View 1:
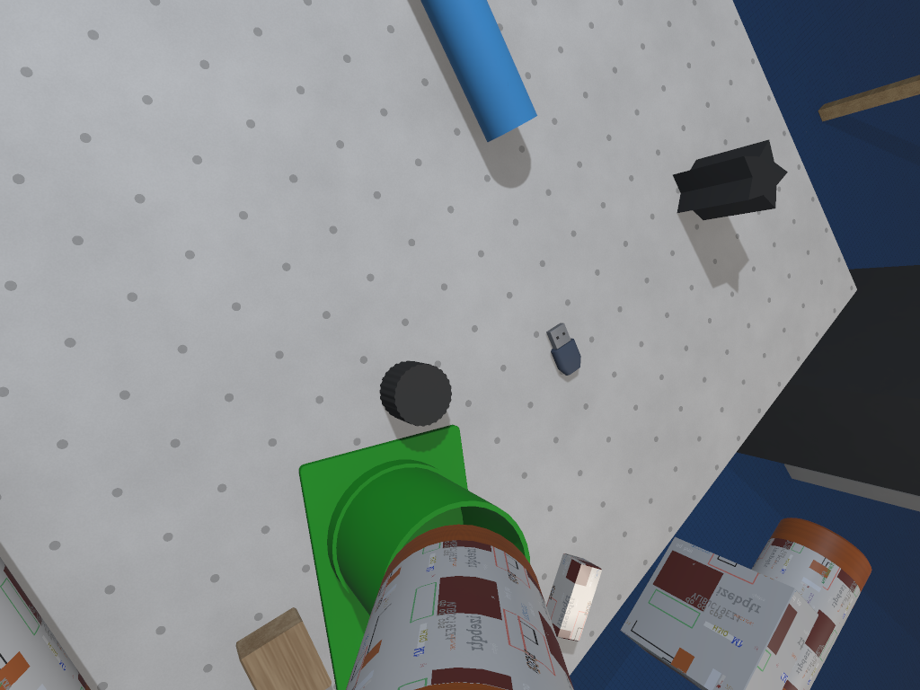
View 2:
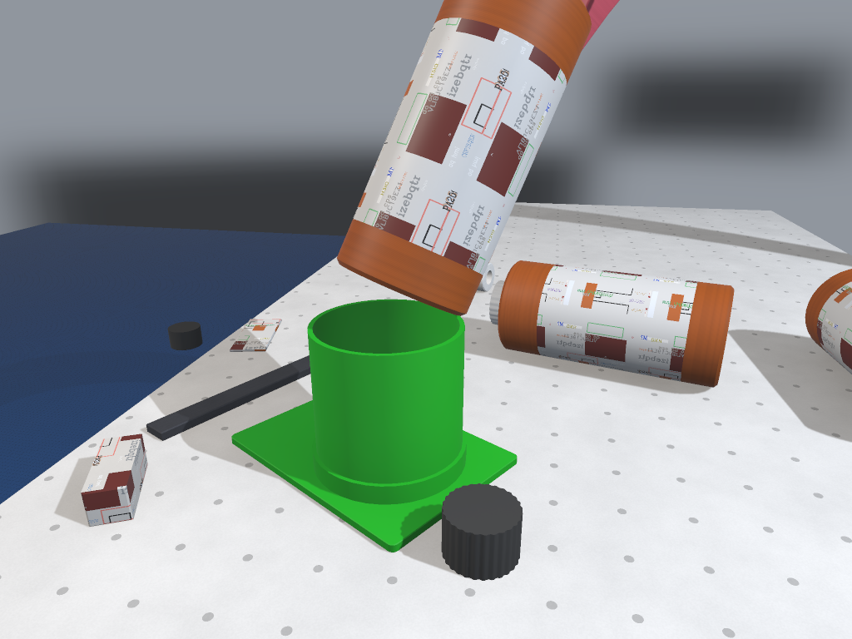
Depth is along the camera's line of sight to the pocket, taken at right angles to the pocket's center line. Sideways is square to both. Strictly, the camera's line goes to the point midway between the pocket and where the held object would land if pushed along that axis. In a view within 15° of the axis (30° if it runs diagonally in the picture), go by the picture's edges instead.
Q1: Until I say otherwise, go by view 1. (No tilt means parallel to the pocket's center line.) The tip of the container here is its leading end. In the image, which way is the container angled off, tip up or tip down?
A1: Tip up
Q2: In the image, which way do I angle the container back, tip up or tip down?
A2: Tip down
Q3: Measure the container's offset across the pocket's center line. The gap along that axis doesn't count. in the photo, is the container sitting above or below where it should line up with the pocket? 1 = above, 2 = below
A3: 2
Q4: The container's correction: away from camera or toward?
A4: Away from the camera.
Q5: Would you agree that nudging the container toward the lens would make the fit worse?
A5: Yes
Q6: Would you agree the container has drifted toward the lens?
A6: Yes
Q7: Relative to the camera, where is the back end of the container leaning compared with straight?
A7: Toward the camera
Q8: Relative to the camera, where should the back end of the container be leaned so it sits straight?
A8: Away from the camera
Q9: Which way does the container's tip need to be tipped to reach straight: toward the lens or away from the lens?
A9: Toward the lens, by 22°.
